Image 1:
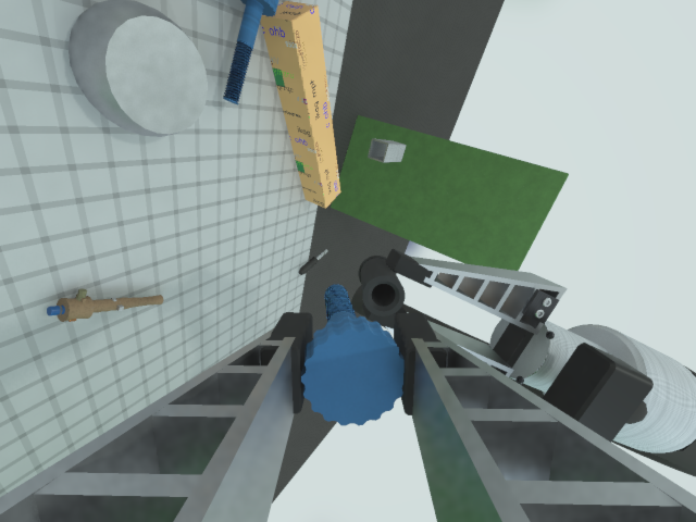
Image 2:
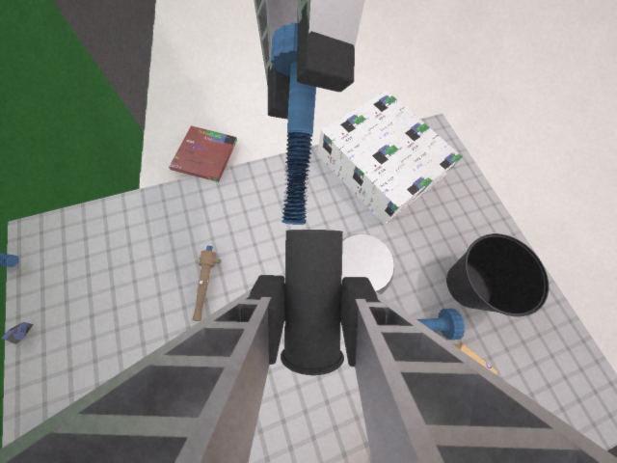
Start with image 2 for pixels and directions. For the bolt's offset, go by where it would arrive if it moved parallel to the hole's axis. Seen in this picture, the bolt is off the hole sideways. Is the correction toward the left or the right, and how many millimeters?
Toward the right, 9 mm

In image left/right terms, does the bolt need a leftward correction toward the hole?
No

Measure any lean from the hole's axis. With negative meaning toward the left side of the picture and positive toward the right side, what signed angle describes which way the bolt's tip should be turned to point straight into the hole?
+3°

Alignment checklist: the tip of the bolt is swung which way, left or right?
left

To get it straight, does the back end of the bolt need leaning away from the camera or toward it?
Away from the camera

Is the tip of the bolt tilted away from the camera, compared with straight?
Yes

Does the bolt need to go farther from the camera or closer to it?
Closer to the camera, by 23 mm.

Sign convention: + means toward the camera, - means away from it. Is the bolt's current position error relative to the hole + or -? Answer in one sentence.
The error is -.

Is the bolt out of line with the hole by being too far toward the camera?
No
